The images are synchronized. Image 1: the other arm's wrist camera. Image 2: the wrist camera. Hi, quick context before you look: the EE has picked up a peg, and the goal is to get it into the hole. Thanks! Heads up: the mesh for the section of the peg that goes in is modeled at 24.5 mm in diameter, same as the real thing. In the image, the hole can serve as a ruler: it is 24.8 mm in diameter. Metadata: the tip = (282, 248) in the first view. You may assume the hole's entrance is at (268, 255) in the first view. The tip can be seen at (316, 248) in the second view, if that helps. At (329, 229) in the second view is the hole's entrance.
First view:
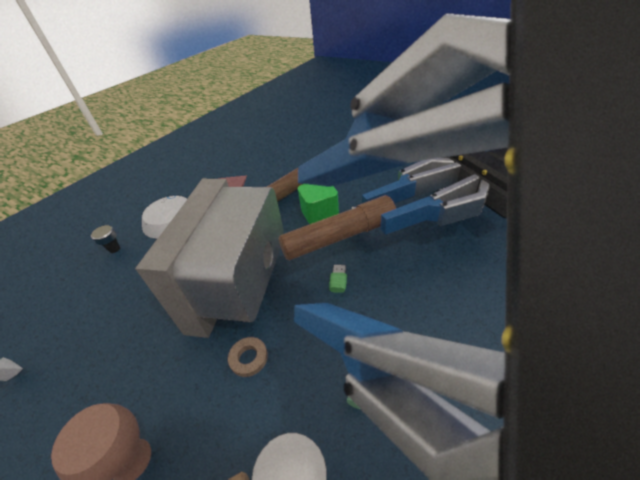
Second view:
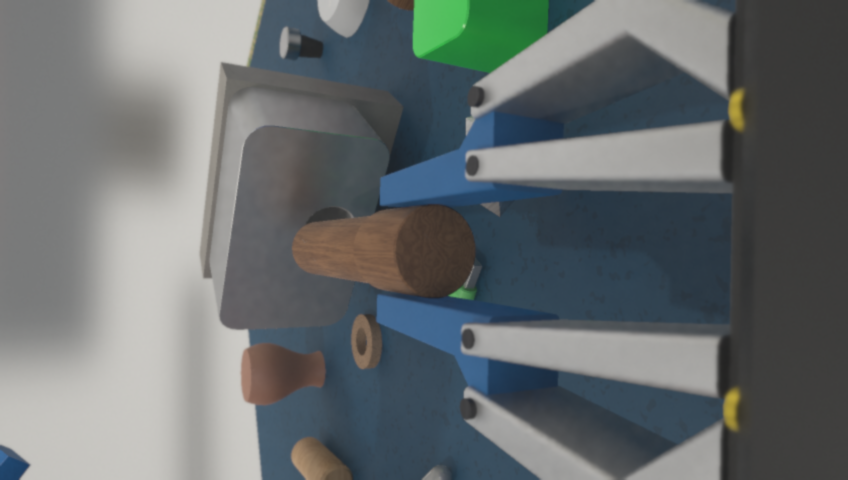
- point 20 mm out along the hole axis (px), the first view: (288, 256)
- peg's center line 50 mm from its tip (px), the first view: (331, 230)
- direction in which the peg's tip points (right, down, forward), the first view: [-0.91, 0.35, -0.23]
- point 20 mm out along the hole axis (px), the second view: (340, 251)
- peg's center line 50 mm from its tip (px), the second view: (355, 249)
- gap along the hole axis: 16.2 mm
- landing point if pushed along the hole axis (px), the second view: (308, 229)
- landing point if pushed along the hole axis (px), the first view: (265, 247)
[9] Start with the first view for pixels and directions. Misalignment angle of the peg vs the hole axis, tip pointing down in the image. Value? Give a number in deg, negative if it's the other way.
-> 24.1
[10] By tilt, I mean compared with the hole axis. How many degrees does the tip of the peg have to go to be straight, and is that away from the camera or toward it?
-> 24.0°, away from the camera
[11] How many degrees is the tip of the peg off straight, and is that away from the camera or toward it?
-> 24.0°, toward the camera
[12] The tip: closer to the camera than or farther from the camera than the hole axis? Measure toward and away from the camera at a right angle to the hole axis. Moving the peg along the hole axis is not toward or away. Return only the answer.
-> closer
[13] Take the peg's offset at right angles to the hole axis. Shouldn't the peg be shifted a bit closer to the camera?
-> No
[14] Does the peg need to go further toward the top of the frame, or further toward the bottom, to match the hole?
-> Further toward the bottom
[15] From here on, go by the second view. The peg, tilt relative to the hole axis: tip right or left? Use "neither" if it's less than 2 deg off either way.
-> left
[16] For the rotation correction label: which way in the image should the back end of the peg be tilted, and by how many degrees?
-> Left, 16.5°
